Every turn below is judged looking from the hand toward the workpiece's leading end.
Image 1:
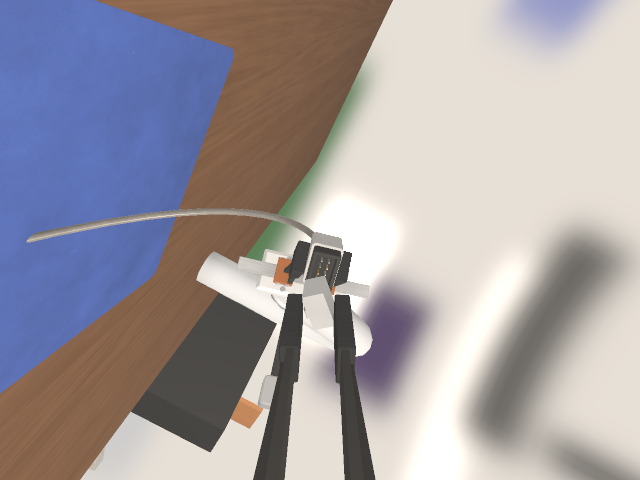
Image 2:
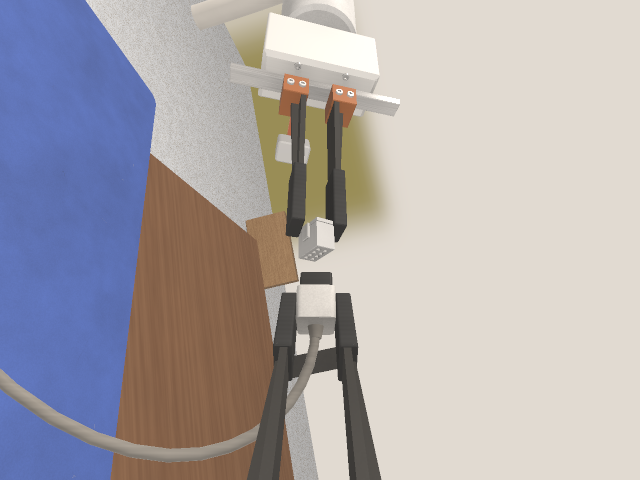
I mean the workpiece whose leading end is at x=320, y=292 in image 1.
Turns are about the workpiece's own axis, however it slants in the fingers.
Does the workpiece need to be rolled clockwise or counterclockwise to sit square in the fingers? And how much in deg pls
18° clockwise
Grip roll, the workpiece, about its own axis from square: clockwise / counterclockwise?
counterclockwise
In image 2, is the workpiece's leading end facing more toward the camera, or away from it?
toward
